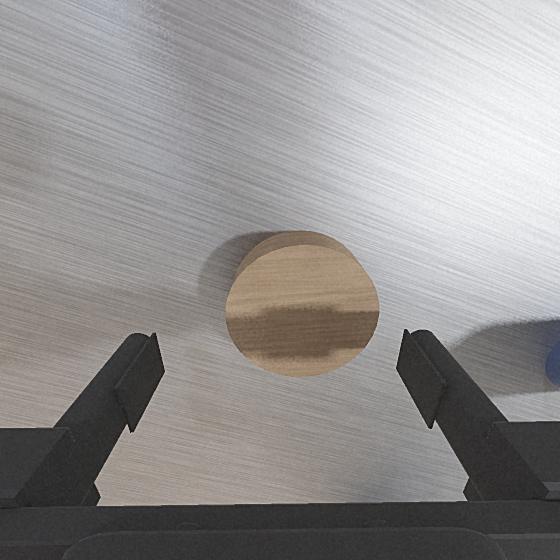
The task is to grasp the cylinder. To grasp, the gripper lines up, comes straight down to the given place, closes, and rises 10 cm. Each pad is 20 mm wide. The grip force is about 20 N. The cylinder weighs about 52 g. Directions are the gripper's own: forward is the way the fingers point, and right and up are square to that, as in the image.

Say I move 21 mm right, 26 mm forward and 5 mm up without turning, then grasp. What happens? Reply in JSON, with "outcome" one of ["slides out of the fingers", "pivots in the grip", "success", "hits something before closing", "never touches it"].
{"outcome": "success"}

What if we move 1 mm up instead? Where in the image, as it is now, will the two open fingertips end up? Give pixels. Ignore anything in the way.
(160, 349) and (400, 346)

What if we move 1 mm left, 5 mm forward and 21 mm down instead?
(170, 381) and (384, 378)

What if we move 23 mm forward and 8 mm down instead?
(182, 334) and (378, 331)

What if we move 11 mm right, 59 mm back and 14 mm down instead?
(125, 558) and (535, 553)

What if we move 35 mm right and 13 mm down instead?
(248, 374) and (476, 372)

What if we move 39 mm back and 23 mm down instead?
(126, 491) and (437, 487)
